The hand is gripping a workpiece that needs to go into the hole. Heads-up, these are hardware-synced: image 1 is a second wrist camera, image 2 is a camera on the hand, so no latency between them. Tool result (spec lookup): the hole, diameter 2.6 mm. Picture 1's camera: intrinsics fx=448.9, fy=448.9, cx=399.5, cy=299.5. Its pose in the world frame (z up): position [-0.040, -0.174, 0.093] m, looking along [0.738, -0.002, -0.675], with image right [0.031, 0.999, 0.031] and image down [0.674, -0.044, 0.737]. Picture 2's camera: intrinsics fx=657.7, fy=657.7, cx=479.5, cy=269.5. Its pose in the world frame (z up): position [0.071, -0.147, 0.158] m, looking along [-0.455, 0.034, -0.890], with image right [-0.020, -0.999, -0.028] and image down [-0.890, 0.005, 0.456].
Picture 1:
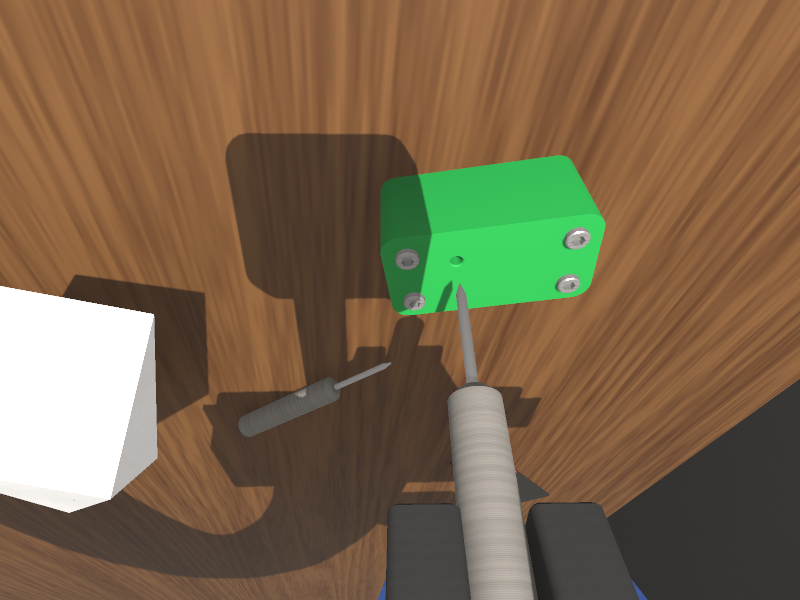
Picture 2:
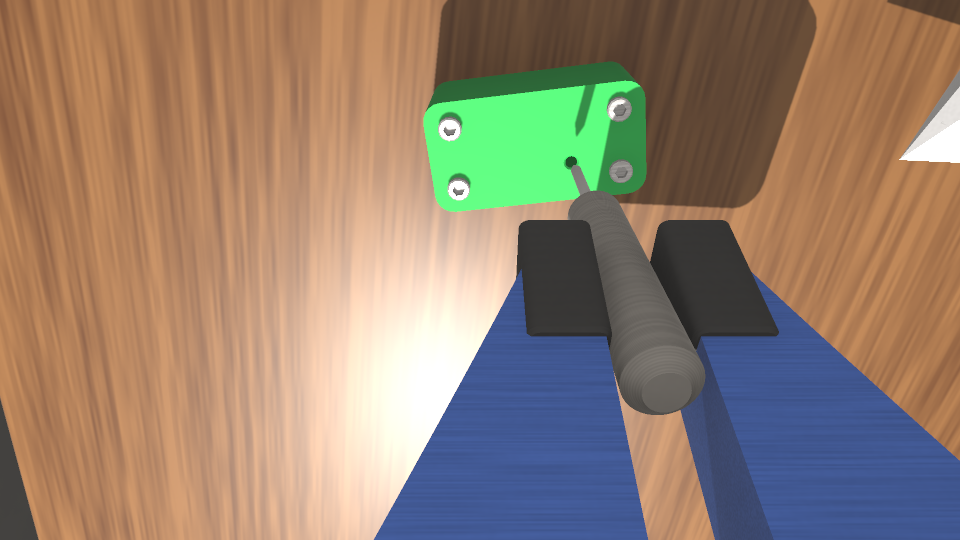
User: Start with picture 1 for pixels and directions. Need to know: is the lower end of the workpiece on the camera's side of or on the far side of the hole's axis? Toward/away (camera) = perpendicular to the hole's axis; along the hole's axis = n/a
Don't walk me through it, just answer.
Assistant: Far side
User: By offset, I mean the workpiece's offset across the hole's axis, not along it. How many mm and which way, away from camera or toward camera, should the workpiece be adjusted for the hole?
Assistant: 1 mm toward the camera.
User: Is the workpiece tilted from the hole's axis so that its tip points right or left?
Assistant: Right
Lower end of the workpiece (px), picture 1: [459, 283]
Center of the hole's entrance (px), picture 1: [456, 261]
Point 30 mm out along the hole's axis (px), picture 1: [477, 381]
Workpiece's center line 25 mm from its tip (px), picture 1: [473, 387]
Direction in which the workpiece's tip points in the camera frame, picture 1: [0.00, -0.74, 0.67]
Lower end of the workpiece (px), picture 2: [574, 165]
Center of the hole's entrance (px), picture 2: [571, 162]
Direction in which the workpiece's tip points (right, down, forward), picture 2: [0.00, -0.45, 0.89]
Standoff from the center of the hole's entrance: 6 mm
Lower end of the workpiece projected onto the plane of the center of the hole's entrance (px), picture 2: [571, 157]
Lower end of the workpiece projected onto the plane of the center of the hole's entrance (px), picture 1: [456, 265]
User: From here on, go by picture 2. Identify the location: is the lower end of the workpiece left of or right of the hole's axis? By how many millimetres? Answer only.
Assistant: 0 mm
